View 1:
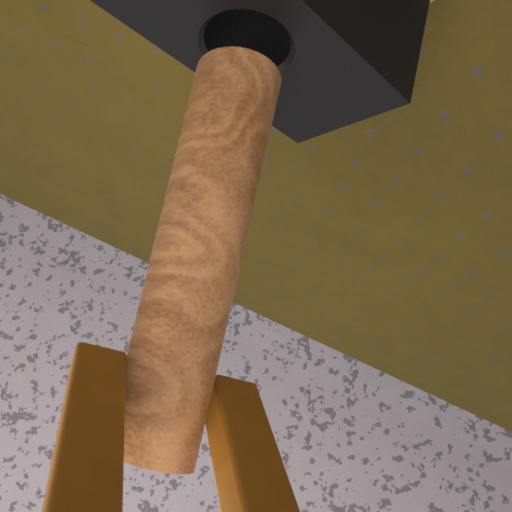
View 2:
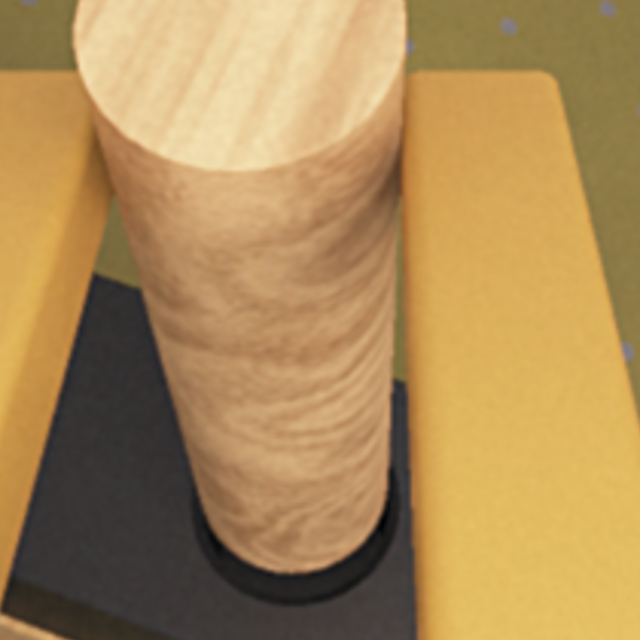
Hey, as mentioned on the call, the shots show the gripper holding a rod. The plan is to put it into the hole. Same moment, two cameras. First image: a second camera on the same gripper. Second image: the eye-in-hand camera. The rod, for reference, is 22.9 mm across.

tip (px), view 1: (238, 77)
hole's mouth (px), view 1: (245, 48)
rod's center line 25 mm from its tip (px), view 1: (218, 164)
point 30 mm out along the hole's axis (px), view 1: (221, 151)
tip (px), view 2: (293, 479)
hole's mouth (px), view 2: (295, 501)
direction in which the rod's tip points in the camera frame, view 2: [0.00, 0.47, 0.89]
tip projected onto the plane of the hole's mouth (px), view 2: (296, 499)
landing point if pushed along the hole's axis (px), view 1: (245, 48)

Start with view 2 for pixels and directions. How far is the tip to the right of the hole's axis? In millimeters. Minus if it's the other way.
0.1

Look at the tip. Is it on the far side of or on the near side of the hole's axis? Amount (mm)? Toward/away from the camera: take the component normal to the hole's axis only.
far side, 0.3 mm

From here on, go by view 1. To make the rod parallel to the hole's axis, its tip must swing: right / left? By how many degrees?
0 degrees

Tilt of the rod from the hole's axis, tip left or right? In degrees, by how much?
0 degrees
